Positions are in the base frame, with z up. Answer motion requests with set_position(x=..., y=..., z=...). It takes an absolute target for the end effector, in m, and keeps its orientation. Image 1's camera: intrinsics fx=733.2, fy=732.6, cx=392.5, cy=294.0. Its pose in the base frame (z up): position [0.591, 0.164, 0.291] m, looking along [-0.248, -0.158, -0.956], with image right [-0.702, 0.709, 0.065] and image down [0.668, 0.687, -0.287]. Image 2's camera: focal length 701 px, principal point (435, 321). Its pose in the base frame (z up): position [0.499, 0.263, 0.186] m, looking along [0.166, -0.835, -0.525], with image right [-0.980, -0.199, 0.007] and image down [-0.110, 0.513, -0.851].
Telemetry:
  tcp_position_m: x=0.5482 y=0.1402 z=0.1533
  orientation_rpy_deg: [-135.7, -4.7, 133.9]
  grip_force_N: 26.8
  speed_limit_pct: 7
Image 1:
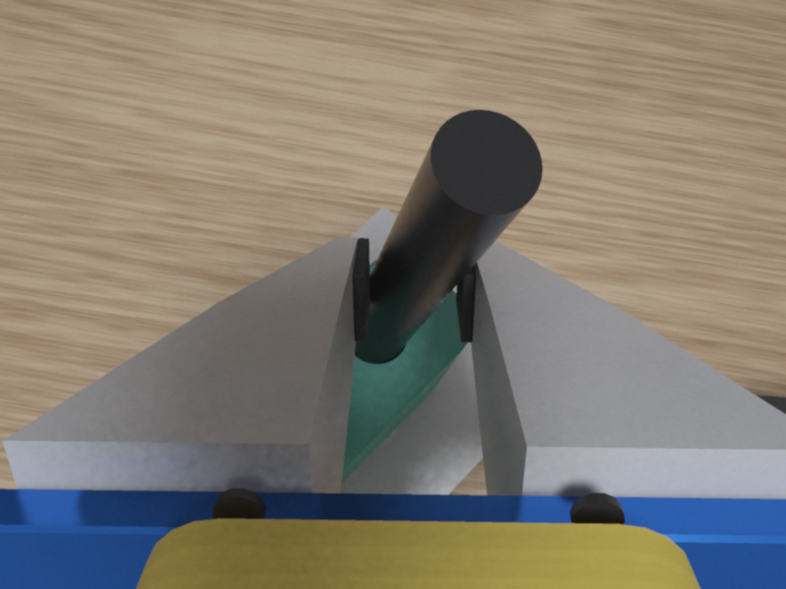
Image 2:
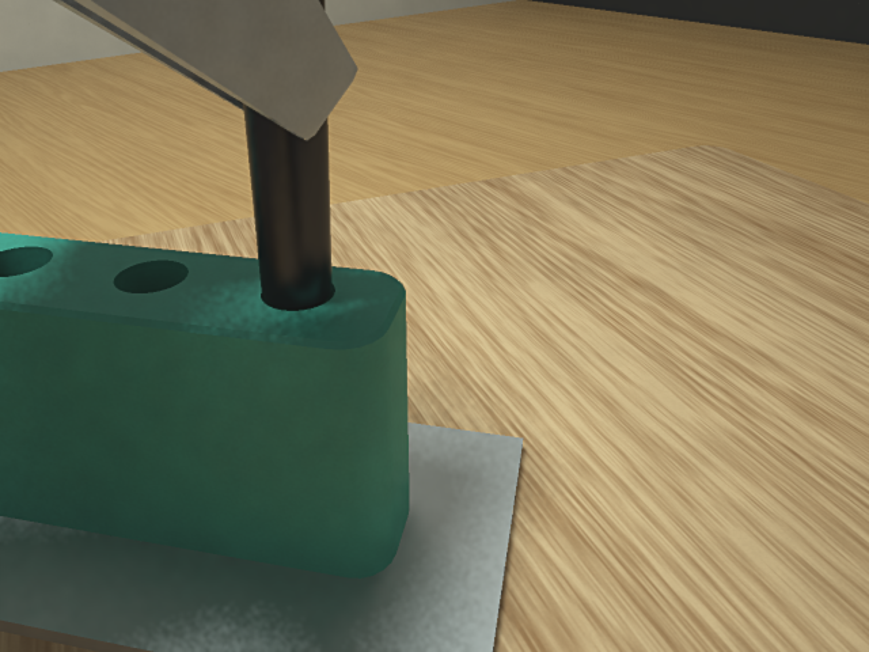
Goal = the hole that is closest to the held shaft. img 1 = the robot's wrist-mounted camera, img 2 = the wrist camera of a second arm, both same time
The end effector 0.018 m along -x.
set_position(x=0.5302, y=0.1402, z=0.1533)

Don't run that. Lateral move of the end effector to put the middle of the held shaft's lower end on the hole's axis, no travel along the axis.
set_position(x=0.5480, y=0.1403, z=0.1533)
